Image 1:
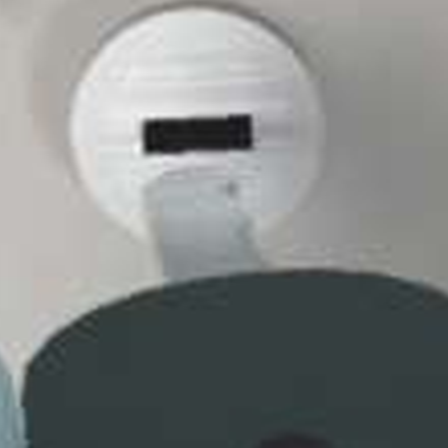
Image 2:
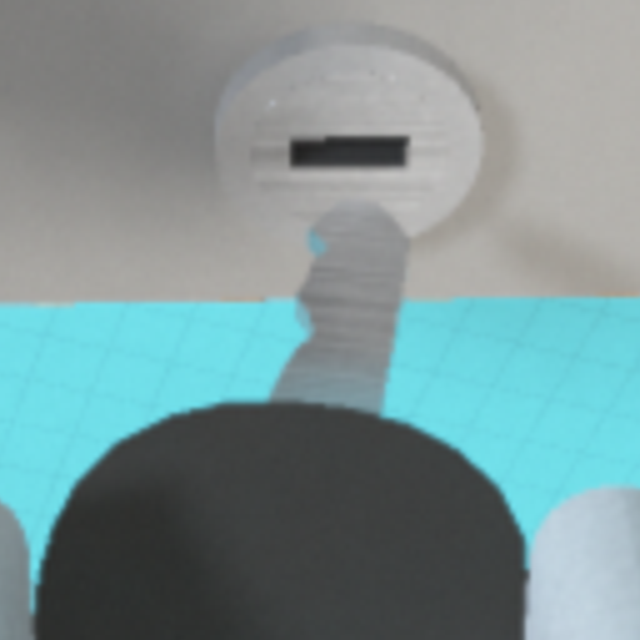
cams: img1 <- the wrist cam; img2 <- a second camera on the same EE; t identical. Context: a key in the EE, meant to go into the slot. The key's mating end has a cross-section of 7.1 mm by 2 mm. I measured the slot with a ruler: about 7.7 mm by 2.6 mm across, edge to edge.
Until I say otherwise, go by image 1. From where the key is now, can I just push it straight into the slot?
Not yet. Tilt the key's rear end 10° left and 3° away from the camera, pivoting on its leading end. Then push it straight in.
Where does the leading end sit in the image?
(187, 179)
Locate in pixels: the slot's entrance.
(197, 134)
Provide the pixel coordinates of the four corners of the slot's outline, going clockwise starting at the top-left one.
(139, 119), (252, 113), (254, 150), (143, 155)
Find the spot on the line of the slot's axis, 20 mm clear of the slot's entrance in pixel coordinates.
(183, 266)
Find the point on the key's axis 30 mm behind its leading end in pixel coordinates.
(263, 392)
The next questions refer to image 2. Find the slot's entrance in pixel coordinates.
(349, 152)
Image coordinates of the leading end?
(360, 211)
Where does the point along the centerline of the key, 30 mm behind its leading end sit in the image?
(287, 580)
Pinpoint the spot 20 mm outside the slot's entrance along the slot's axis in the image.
(365, 371)
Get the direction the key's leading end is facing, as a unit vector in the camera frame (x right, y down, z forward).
[0.12, -0.70, 0.70]
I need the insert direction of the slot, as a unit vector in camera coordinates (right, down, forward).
[-0.06, -0.70, 0.71]
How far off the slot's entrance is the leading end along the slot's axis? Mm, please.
6.3 mm
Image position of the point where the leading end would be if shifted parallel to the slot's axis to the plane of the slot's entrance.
(355, 147)
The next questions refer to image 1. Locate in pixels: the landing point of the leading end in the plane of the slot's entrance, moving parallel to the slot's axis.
(191, 141)
